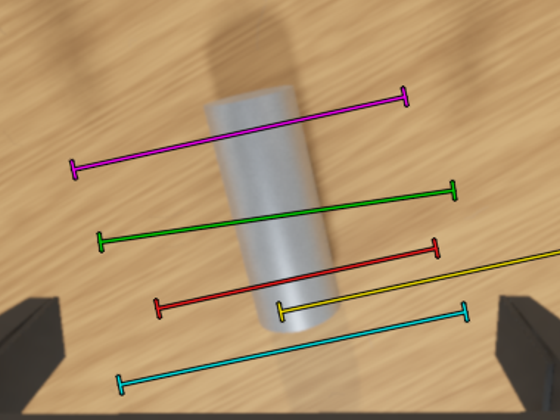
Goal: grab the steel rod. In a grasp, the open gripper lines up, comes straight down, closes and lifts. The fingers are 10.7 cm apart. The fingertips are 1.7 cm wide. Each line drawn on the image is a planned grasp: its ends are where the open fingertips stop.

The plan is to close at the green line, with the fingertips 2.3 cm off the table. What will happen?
It slips out of the fingers as they lift.
